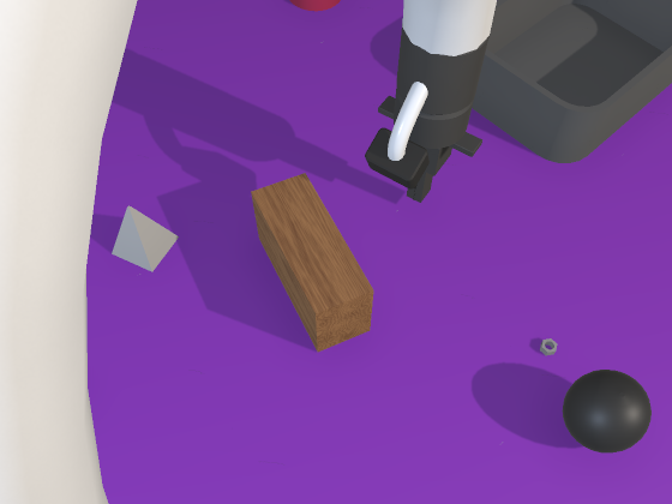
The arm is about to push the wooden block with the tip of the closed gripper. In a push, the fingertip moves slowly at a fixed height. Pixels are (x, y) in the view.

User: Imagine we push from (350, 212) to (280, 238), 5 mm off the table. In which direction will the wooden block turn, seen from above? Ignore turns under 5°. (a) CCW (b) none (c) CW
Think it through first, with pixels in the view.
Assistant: In the view, it goes mostly left.
The center of mass is at (311, 262). Projected to the push's height, it's at (312, 280).
The push's line passes above the center of mass.
Pushing left, above the center of mass, turns it counterclockwise.
Answer: a
